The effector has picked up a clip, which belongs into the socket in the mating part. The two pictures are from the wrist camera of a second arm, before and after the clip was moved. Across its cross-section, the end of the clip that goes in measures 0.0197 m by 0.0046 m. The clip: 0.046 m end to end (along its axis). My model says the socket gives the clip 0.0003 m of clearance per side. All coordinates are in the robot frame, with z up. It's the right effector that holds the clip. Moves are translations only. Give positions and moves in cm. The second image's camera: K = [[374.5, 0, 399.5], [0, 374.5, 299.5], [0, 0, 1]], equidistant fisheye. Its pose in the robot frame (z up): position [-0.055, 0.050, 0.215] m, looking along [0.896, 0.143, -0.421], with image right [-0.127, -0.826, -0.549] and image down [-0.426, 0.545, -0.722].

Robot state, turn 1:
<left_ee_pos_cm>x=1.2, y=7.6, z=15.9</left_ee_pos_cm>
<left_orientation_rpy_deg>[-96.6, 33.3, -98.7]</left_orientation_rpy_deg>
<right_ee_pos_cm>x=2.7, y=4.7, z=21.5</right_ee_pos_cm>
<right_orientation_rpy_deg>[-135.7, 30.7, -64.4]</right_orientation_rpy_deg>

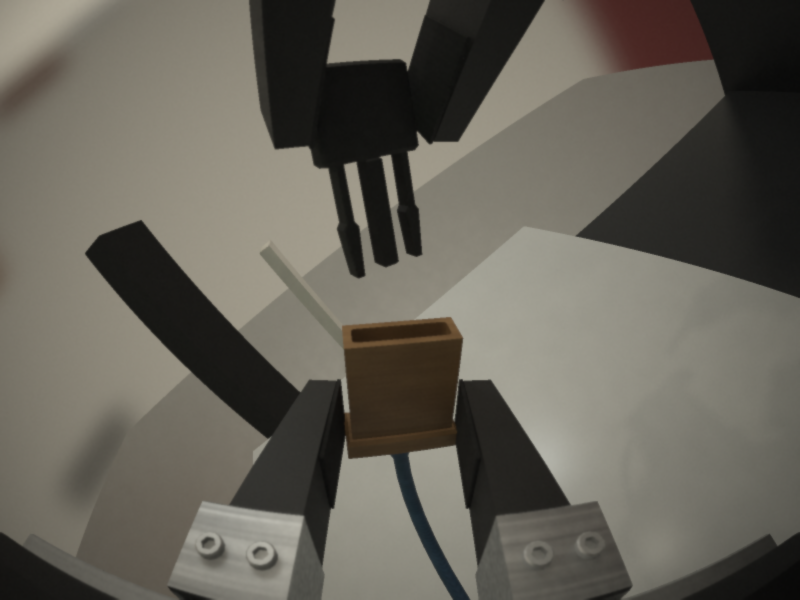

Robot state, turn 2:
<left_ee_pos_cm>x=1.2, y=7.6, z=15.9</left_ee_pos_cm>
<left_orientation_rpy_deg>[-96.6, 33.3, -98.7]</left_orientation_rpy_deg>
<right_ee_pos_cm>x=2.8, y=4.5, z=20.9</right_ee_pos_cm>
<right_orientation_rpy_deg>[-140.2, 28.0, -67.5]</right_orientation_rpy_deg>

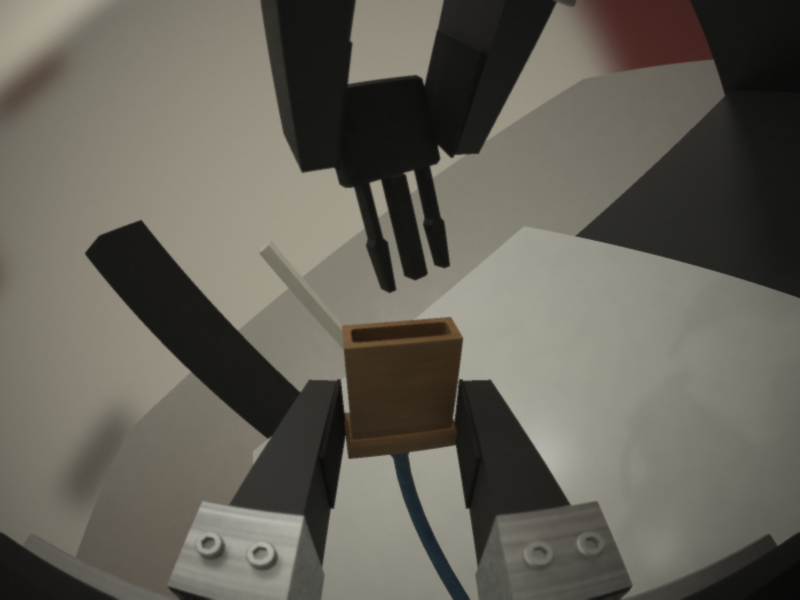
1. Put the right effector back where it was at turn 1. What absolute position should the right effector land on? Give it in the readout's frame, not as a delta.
x=2.7, y=4.7, z=21.5

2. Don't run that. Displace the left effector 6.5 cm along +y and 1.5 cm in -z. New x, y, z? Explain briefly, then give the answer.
Now at x=1.2, y=7.6, z=15.9
Move by x=0.0, y=6.5, z=-1.5
x: 1.2 + 0.0 = 1.2
y: 7.6 + 6.5 = 14.1
z: 15.9 - 1.5 = 14.4
Answer: x=1.2, y=14.1, z=14.4
